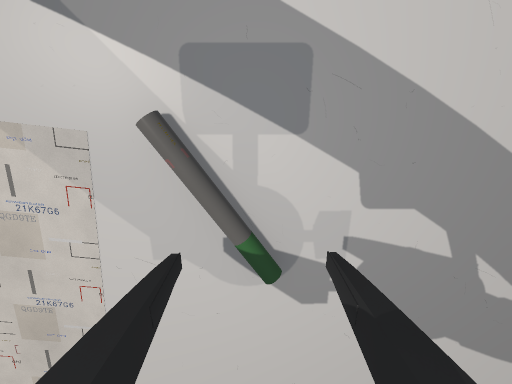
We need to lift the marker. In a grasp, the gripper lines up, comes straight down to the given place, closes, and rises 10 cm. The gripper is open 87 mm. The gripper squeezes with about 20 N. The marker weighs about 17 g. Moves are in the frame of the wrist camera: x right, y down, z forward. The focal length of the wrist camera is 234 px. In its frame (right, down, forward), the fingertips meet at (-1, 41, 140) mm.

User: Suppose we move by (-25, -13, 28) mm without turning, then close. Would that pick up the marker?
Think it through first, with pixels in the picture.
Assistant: Open fingertips: (159, 230) and (280, 229)
Their height above the table: 7 mm
Way in: clear.
The fingers overlap it by 9 mm from their tips.
Width at the pads: 23 mm
Once gripped, the pads press on it head-on.
Weight: about 17 g
Center of mass: (217, 206), 25 mm horizontally from the middle of where it's gripped
The pads can hold that.
Answer: Yes.
